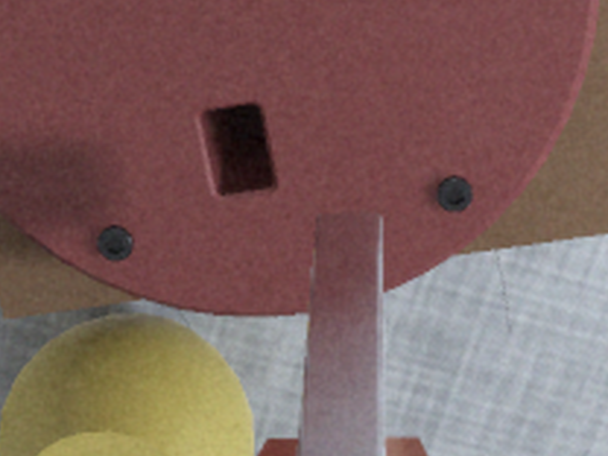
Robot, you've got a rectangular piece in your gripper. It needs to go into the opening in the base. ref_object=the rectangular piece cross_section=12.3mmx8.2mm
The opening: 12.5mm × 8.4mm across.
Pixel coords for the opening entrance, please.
(236, 151)
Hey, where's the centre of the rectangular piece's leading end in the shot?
(349, 256)
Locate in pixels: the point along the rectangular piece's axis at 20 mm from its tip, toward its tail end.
(347, 332)
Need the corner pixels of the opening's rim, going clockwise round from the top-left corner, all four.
(197, 113), (258, 103), (275, 189), (216, 197)
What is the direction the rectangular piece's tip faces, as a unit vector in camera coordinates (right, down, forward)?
[0.01, -0.49, 0.87]
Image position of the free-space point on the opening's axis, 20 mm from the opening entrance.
(223, 204)
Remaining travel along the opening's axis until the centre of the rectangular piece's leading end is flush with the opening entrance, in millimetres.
24.7 mm
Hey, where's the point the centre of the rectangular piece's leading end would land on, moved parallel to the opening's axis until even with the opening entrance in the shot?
(353, 185)
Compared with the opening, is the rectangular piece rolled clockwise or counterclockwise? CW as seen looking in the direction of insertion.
clockwise
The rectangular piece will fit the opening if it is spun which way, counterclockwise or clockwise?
counterclockwise
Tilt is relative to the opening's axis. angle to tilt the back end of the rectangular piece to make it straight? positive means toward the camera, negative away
+2.2°
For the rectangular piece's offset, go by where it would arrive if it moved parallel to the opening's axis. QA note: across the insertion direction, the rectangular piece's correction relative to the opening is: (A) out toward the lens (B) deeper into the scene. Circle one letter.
A
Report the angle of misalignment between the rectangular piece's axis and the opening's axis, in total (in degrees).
2.3 degrees
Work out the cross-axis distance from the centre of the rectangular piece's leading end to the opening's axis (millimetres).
16.7 mm
